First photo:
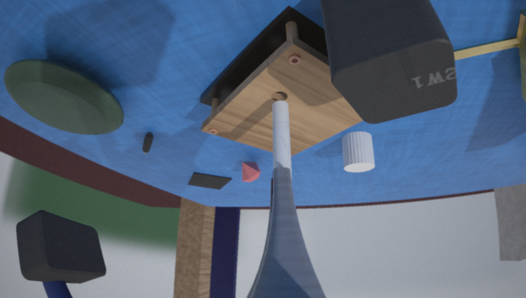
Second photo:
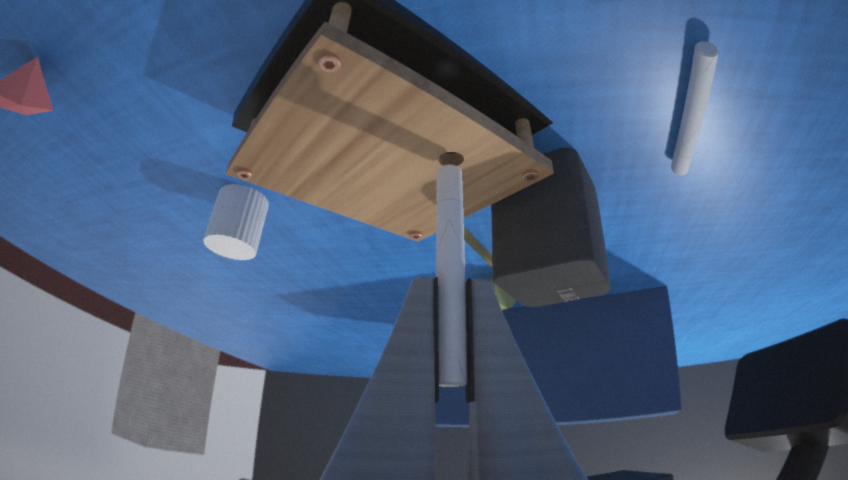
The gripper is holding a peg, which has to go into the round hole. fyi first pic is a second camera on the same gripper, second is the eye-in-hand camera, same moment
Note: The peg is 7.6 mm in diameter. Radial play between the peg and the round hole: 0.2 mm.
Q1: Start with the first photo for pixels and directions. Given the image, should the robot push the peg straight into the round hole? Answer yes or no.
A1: No. Move the peg 0.7 mm nearer to the camera. Then push it straight in.
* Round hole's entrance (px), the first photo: [279, 96]
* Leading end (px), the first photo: [280, 104]
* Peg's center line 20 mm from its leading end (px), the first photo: [281, 142]
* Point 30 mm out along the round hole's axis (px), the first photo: [281, 154]
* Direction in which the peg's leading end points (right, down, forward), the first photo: [0.00, -0.91, 0.41]
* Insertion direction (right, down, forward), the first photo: [0.00, -0.91, 0.42]
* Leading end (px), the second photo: [449, 170]
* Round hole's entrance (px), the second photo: [451, 159]
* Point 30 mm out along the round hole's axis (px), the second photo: [454, 251]
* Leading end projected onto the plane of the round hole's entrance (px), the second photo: [448, 159]
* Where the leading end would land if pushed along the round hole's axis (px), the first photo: [279, 97]
